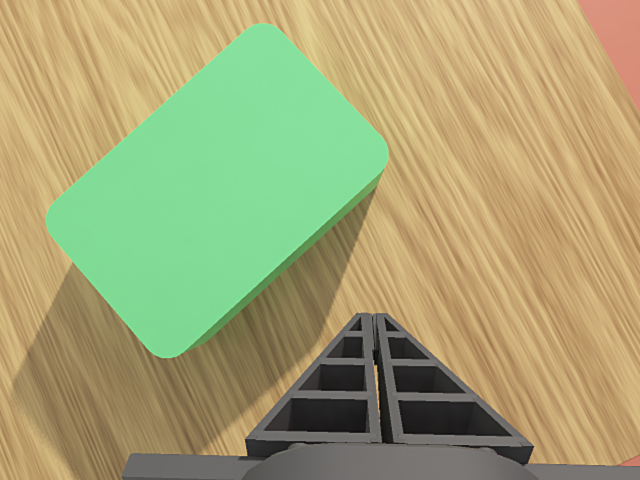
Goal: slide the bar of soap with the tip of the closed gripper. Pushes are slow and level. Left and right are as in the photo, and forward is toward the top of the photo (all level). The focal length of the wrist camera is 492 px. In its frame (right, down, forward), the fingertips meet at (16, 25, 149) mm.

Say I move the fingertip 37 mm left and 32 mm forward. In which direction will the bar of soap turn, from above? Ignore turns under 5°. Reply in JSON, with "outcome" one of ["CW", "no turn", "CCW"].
{"outcome": "no turn"}
